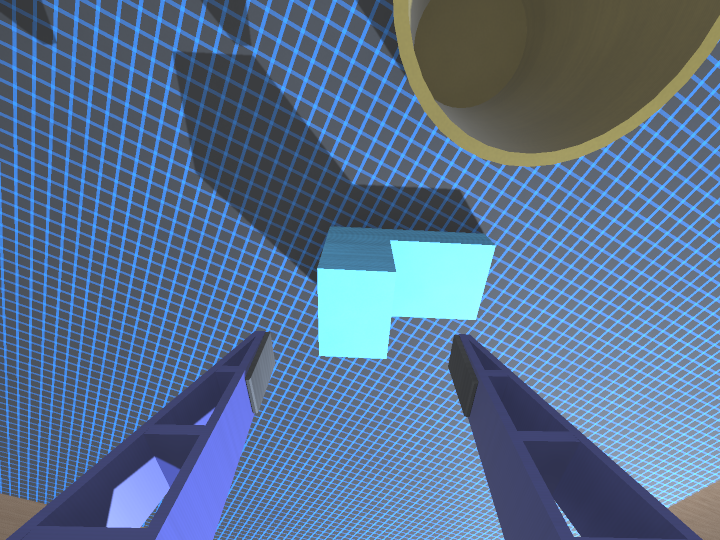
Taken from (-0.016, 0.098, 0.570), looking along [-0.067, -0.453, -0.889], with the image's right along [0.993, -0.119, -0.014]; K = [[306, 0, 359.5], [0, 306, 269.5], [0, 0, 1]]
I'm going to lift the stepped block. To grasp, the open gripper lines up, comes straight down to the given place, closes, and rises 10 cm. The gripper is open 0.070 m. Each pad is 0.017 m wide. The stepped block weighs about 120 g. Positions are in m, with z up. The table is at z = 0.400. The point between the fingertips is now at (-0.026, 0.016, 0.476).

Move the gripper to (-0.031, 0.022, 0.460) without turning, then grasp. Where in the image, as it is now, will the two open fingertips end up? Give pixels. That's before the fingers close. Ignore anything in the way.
(269, 311) and (431, 314)

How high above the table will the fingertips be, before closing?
0.060 m

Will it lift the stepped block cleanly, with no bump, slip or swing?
No
